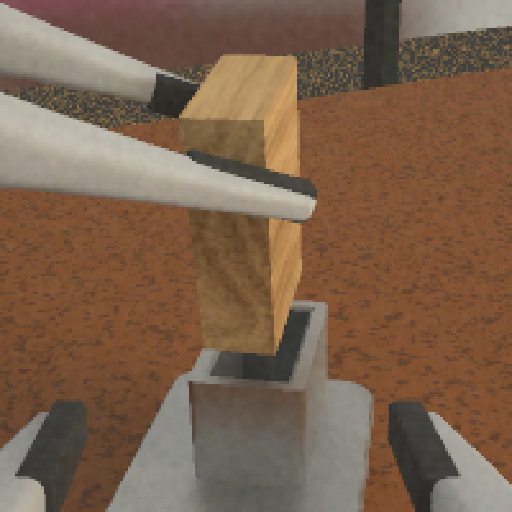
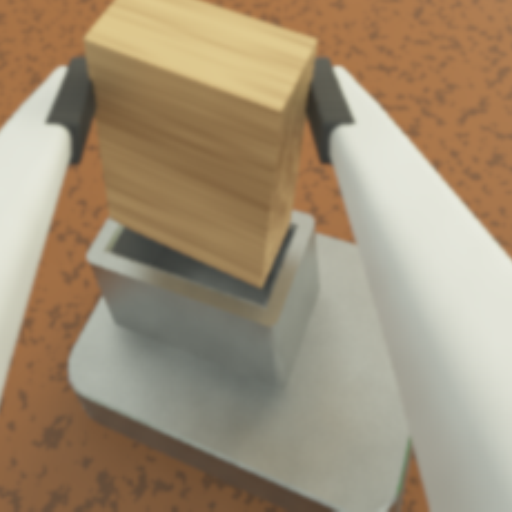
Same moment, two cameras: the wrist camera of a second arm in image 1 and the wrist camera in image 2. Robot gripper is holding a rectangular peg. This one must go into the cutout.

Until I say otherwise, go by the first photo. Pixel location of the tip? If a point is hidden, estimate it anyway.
x=255, y=307

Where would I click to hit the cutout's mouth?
x=262, y=338

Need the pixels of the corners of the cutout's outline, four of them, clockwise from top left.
x=241, y=303, x=310, y=308, x=288, y=380, x=208, y=373

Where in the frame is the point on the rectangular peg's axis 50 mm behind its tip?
x=243, y=121

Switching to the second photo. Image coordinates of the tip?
x=200, y=220

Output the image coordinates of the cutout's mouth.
x=200, y=238

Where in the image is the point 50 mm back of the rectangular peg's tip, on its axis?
x=200, y=70

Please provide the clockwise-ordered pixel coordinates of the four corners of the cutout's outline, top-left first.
x=146, y=183, x=293, y=227, x=262, y=303, x=108, y=249

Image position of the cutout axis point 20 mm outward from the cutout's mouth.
x=186, y=185

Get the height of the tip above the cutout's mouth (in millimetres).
10.0 mm

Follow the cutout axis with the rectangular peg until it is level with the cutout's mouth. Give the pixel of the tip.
x=206, y=245

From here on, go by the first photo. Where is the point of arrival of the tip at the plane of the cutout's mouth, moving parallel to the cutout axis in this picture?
x=256, y=342

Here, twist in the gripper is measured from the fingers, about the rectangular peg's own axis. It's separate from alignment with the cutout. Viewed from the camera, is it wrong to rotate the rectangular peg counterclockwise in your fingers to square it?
No

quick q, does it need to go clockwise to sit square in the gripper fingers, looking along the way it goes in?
no

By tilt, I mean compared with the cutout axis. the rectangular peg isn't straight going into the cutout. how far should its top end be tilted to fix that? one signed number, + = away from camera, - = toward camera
+9°

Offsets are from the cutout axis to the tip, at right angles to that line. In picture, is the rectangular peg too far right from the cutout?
No

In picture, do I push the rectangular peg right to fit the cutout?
Yes

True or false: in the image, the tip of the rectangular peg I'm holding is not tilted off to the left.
True

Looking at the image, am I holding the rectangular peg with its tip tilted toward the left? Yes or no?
No

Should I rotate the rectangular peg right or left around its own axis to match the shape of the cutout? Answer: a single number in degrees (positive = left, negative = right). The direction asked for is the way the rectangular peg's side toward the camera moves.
-2

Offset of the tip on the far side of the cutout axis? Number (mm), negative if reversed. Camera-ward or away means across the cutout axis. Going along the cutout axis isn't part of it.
-2.0

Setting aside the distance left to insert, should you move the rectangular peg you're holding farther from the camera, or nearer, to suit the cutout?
Farther

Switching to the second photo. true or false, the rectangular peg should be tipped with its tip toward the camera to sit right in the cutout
true

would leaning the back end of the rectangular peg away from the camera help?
yes
